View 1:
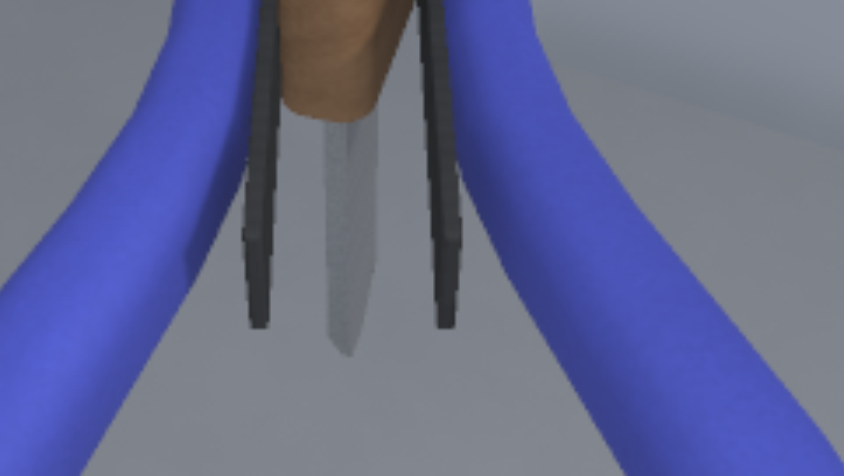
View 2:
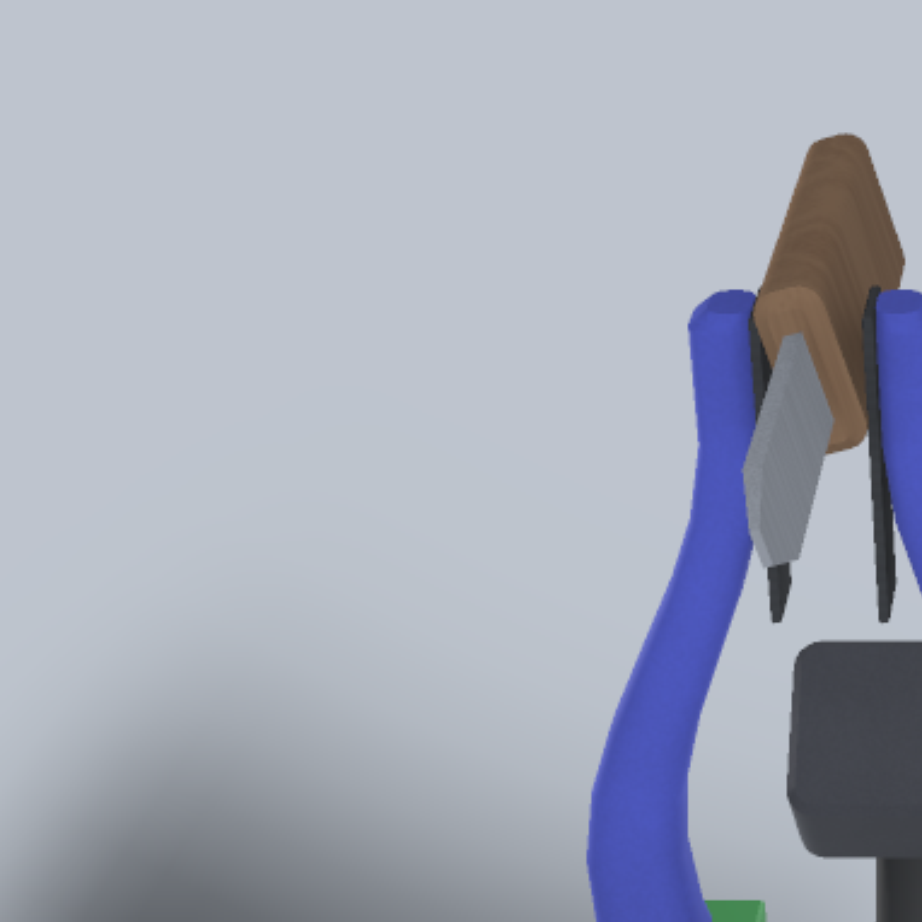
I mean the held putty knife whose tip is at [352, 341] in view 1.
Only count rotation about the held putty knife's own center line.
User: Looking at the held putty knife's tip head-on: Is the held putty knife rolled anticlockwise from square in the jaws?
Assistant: yes
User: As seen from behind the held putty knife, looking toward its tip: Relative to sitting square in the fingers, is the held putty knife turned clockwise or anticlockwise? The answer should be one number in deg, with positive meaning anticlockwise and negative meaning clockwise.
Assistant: -15
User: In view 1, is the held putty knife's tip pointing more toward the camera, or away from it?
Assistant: away
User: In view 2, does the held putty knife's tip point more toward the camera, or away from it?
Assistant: toward
